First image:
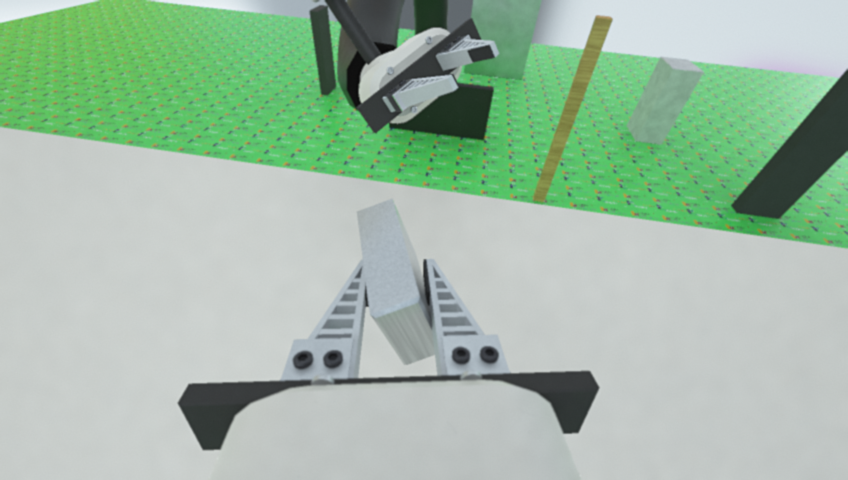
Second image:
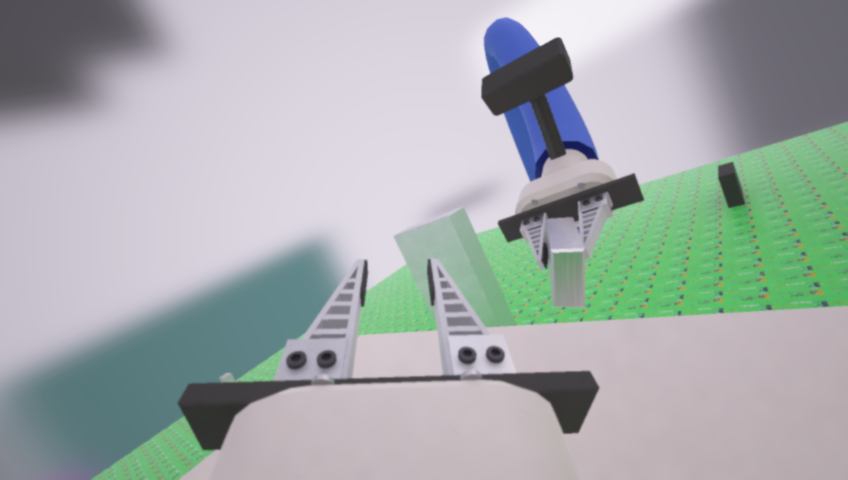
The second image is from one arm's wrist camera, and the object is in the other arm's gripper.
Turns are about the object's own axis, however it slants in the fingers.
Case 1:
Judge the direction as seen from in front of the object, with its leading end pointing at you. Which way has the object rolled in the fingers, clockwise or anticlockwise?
Clockwise
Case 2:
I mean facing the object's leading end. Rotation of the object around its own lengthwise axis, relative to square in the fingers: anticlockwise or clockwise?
Clockwise
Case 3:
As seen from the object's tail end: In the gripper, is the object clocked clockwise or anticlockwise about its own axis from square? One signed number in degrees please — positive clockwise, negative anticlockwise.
-19
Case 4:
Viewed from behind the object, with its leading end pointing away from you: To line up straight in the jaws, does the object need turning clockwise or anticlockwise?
Clockwise
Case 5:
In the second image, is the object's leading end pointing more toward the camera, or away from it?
Toward
